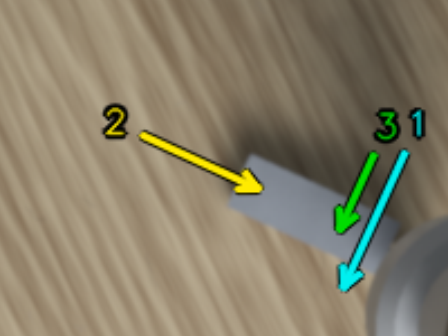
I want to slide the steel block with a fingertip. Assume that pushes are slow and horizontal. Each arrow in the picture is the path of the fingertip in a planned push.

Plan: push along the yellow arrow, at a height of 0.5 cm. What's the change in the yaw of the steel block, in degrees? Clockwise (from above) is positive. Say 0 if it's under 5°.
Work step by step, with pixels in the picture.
The push goes from [143, 135] to [257, 188].
In the picture, it goes mostly right.
The center of mass is at [312, 215].
The push's line passes through the center of mass.
Pushing right, through the center of mass, slides it with almost no turn.
Answer: 0
